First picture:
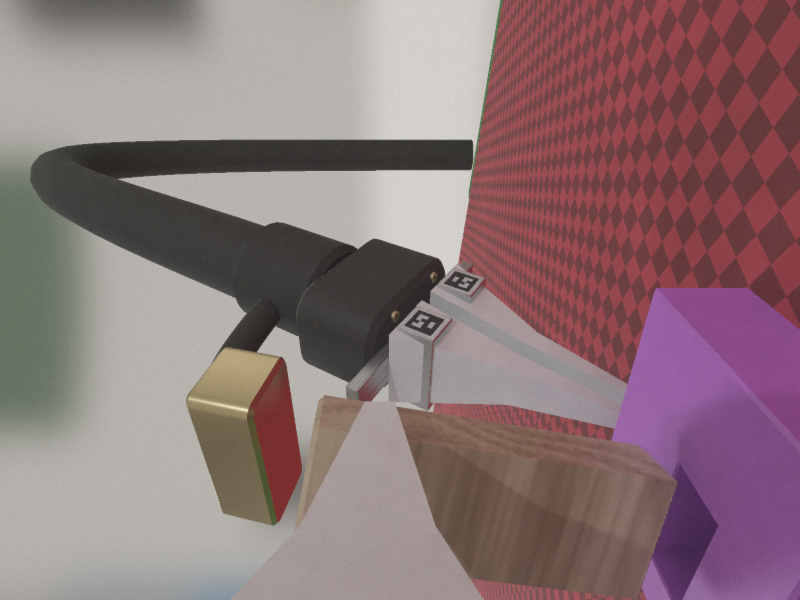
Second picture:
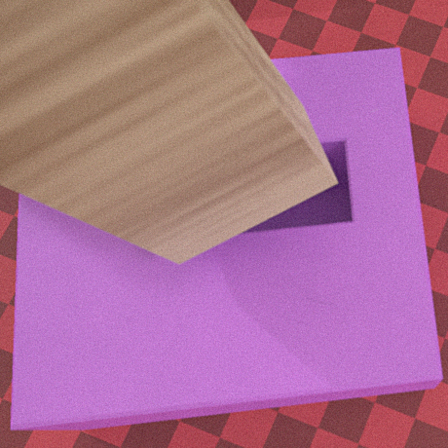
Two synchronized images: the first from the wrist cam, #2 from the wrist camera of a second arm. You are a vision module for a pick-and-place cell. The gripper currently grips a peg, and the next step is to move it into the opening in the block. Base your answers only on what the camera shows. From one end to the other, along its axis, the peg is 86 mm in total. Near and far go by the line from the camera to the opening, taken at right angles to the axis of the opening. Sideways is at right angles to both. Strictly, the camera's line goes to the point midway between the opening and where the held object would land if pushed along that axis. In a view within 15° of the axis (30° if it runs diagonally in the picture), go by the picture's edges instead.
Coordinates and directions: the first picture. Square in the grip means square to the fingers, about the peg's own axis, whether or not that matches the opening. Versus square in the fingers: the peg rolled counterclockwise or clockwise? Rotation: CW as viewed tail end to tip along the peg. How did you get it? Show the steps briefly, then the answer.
Across its tip, its midline runs from [624, 569] to [659, 467]
Square in the fingers, that would run from [622, 565] to [662, 470]
So it's rolled about 5° counterclockwise
Final answer: Counterclockwise
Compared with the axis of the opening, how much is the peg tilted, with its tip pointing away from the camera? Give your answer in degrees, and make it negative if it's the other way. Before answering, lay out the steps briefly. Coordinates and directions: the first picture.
If it were straight, the peg would be seen about 66° from end-on
It's seen about 57° from end-on
Its tail end leans 66 - 57 = 9° towards the camera, so its tip points away from the camera
Final answer: +9
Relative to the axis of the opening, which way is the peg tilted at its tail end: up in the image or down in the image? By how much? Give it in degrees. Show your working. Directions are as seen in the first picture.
Tip at [641, 519]
50 mm back along its center line: [453, 492]
If it were straight, that would be at [446, 519]
The difference has a component of 25.4 px up in the image
At about 4.31 px/mm, that's 25.4 / 4.31 = 5.9 mm
Its tail end leans asin(5.9 / 50) = 7° that way, so its tip points down in the image
Final answer: Up, 7 deg
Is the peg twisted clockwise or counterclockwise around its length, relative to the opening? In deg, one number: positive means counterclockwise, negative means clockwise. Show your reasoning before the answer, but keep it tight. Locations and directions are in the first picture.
Across its tip, its midline runs from [624, 569] to [659, 467]
Matched to the opening, that would run from [617, 555] to [669, 479]
So it's rolled about 17° counterclockwise
Final answer: +17
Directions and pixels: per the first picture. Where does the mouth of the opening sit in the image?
[676, 536]
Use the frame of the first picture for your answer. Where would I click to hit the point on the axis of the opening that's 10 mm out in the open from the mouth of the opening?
[637, 536]
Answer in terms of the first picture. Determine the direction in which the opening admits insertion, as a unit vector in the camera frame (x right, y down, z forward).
[1.00, 0.00, 0.00]
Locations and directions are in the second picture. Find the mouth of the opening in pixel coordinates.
[266, 187]
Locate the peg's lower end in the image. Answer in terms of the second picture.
[244, 186]
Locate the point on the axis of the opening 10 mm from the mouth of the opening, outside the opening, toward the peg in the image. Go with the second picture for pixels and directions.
[254, 165]
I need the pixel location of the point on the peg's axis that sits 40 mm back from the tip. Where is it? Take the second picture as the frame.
[90, 59]
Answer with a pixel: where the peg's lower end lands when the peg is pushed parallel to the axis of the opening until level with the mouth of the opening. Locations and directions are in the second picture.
[255, 203]
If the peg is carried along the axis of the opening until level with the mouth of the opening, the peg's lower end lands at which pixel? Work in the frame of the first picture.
[673, 519]
